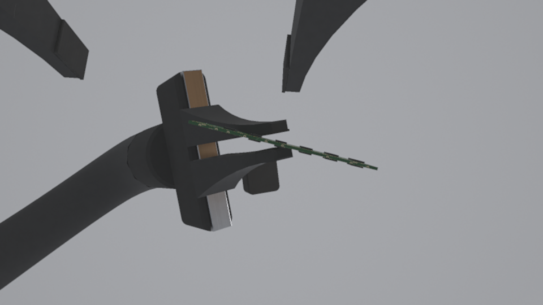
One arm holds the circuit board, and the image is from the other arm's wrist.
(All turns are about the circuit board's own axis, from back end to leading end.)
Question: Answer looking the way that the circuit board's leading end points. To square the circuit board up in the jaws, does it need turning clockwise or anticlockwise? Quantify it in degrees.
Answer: 25 deg clockwise
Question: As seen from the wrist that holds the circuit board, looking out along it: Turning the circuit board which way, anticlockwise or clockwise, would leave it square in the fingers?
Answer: clockwise
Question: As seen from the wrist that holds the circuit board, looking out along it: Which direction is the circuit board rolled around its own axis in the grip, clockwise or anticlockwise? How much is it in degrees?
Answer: 25 deg anticlockwise
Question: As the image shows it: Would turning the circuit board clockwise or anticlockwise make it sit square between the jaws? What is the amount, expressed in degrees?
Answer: 25 deg anticlockwise
